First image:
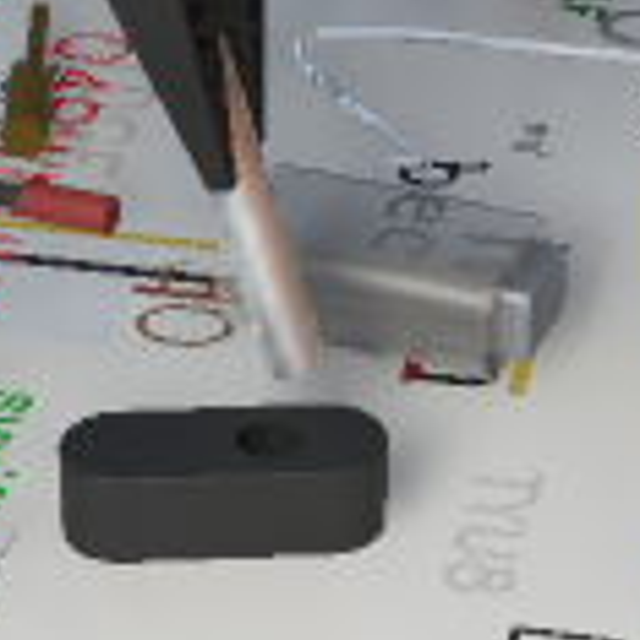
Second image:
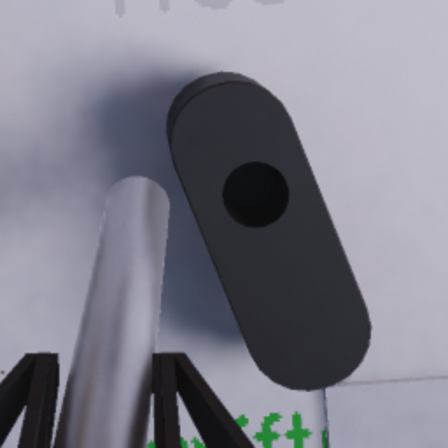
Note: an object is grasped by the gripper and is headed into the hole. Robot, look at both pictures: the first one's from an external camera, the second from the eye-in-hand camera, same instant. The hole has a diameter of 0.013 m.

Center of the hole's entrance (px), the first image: [269, 439]
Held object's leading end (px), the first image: [298, 365]
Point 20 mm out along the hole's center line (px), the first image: [269, 352]
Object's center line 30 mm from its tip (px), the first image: [254, 229]
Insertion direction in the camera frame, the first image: [0.04, 0.86, 0.51]
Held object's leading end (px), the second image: [137, 204]
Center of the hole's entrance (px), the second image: [255, 194]
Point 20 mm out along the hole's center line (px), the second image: [272, 222]
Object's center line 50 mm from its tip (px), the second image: [106, 403]
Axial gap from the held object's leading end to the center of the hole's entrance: 0.3 cm
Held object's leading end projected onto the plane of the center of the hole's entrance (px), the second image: [137, 200]
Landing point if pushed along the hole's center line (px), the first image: [298, 377]
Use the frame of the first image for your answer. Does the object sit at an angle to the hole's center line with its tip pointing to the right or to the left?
Right
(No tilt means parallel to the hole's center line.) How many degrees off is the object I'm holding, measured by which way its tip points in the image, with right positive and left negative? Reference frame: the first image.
17°
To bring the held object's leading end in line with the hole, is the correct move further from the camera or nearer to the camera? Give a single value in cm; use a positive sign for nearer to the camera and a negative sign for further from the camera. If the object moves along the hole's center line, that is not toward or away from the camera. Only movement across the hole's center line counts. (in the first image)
+2.2
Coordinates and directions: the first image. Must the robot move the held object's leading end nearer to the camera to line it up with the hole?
Yes
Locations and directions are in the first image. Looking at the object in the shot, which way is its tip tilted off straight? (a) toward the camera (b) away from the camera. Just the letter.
a
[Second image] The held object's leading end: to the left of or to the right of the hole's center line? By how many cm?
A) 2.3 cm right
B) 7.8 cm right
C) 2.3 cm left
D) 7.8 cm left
C
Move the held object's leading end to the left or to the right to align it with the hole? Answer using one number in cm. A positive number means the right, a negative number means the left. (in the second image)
+2.3
